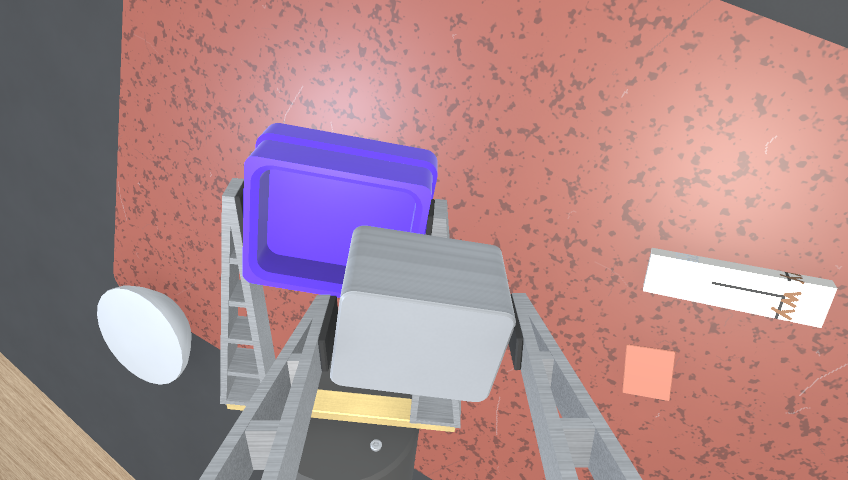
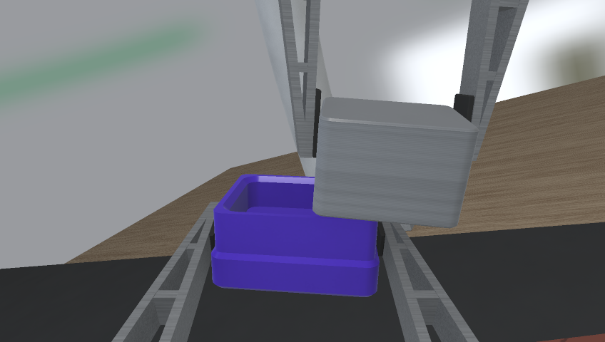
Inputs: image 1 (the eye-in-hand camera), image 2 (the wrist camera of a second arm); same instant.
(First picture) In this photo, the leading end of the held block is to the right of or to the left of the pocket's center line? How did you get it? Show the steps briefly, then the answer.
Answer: Leading end at (419, 279), pocket at (332, 237)
Gap along the axis ≈ 2.3 mm
Pushed straight in, it lands at (420, 275)
Its miss has a component of 93.3 px to the right
Scale that way ≈ 3.28 px/mm
Offset = 93.3 / 3.28 = 28.4 mm
So: Right

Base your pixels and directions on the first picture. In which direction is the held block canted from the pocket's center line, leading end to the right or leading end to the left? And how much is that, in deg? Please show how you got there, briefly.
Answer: Leading end at (419, 279)
30 mm back along its center line: (419, 350)
If it were straight, that would be at (415, 343)
The difference has a component of 5.5 px to the right
At about 3.82 px/mm, that's 5.5 / 3.82 = 1.4 mm
Its rear end leans asin(1.4 / 30) = 3° that way, so its leading end points to the left
So: Left, 3°

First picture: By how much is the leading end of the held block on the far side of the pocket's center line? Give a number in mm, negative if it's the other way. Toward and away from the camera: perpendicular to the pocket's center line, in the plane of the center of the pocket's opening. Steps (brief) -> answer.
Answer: The first picture: leading end at (419, 279), pocket at (332, 237)
The second picture: leading end at (379, 199), pocket at (299, 193)
Let g be the gap along the axis, d the offset away from the first picture's camera, and s the offset to the right in the first picture
s ≈ 28.4 mm
In the first picture it looks 3.3 mm out along the axis: 0.51 g + 0.85 d - 0.14 s = 3.3
In the second picture it looks -1.5 mm out along the axis: 0.94 g - 0.34 d - 0.04 s = -1.5
Solving: g = 2.2 mm, d = 7.2 mm
So: 7.2

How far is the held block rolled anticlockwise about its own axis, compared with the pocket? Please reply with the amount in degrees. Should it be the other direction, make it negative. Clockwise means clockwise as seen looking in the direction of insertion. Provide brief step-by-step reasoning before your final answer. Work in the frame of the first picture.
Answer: Across its leading end, its midline runs from (350, 269) to (487, 289)
Matched to the pocket, that would run from (350, 269) to (488, 289)
So it's rolled about 0°
So: 0

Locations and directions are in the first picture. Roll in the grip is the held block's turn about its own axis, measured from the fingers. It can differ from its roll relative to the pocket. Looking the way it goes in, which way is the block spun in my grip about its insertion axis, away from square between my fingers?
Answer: Clockwise

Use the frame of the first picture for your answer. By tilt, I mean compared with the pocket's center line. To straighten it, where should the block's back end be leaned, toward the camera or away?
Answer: It should be leaned toward the camera.

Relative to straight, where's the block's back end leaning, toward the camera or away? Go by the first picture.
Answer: It's leaning away from the camera.
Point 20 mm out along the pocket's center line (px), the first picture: (319, 273)
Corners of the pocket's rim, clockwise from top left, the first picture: (257, 169), (417, 197), (398, 297), (254, 273)
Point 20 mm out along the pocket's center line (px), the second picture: (300, 140)
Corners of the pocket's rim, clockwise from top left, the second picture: (249, 176), (359, 181), (365, 215), (225, 208)
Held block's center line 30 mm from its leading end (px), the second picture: (392, 112)
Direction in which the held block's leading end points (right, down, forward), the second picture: [-0.06, 0.93, 0.36]
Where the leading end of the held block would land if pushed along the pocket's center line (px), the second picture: (379, 205)
